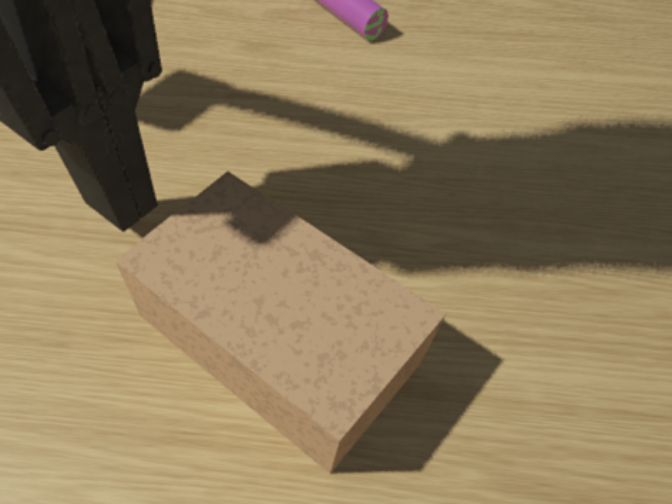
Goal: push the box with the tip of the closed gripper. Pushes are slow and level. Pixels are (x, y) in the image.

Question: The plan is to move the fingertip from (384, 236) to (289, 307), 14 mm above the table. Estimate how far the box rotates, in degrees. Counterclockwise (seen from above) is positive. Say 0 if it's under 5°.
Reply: 0
